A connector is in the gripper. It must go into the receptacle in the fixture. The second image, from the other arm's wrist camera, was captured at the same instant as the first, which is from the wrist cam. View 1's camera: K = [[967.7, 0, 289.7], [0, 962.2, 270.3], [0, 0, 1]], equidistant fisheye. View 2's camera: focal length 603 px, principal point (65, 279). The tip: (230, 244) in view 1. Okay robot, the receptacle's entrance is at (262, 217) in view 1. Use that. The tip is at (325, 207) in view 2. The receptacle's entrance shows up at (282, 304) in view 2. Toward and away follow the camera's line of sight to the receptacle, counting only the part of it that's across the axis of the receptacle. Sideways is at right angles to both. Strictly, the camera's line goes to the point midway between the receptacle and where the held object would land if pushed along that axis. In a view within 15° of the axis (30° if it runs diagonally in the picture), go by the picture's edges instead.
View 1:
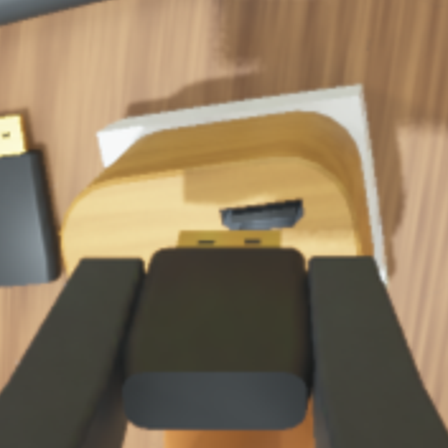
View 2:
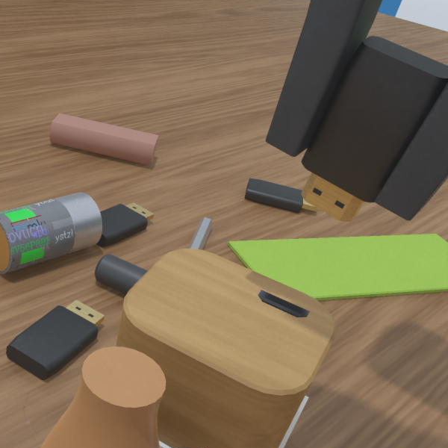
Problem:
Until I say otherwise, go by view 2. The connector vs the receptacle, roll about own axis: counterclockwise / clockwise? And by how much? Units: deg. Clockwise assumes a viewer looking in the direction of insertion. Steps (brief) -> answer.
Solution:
Across its tip, its midline runs from (301, 193) to (350, 222)
Matched to the receptacle, that would run from (299, 195) to (352, 219)
So it's rolled about 9° clockwise
=> Clockwise, 9 degrees

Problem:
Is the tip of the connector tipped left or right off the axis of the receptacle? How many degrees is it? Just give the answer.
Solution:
Left, 5 degrees

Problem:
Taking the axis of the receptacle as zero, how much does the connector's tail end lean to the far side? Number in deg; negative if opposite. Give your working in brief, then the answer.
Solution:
If it were straight, the connector would be seen about 61° from end-on
It's seen about 56° from end-on
Its tail end leans 61 - 56 = 5° to the near side, so its tip points to the far side
=> -5

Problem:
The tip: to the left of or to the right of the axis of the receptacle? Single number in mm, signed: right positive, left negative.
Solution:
0.7

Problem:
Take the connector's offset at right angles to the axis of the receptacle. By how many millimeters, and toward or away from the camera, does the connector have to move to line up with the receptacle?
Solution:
5.6 mm toward the camera.

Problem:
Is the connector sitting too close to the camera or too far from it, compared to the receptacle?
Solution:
Too far
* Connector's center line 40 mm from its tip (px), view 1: (214, 398)
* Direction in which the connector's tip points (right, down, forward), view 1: [-0.01, -0.42, 0.91]
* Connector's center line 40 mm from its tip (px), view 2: (406, 59)
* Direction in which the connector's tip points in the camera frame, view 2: [-0.10, 0.67, 0.73]
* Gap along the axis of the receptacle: 29.8 mm
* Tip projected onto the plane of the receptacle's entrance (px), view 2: (289, 294)
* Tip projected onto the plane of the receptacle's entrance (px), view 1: (257, 185)

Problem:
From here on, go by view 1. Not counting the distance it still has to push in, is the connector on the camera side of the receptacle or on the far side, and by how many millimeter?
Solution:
On the camera side, 4.9 mm.
